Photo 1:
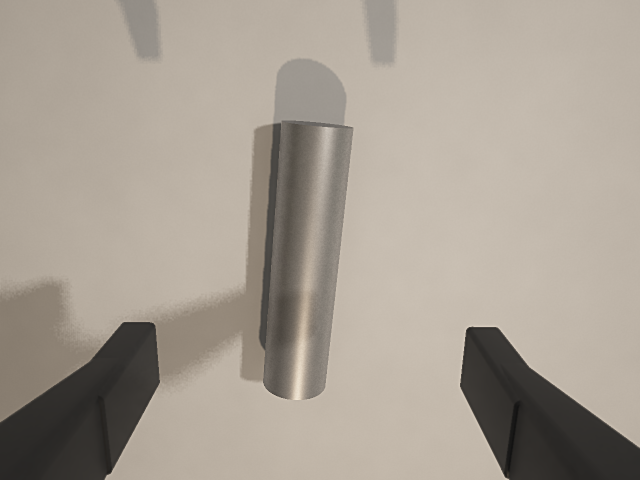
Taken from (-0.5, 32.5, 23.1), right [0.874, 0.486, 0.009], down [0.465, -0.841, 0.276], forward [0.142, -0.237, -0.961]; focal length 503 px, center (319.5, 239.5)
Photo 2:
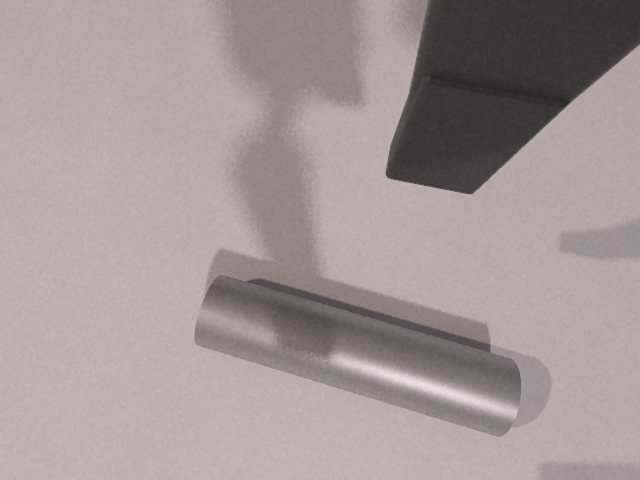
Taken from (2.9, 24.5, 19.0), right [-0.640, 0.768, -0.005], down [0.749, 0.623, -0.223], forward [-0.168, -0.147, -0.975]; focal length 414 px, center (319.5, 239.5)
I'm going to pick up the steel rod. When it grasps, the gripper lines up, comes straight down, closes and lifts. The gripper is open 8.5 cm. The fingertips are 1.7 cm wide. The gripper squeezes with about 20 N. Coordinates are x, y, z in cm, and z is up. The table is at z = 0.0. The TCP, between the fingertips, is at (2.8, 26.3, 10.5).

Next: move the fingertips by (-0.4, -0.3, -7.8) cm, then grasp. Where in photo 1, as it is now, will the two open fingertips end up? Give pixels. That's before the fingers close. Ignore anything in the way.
(200, 265) and (398, 268)

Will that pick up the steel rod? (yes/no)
no

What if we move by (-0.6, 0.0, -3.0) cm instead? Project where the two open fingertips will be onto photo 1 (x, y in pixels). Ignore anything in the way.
(169, 301) and (422, 305)

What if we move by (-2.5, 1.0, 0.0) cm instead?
(85, 284) and (403, 289)
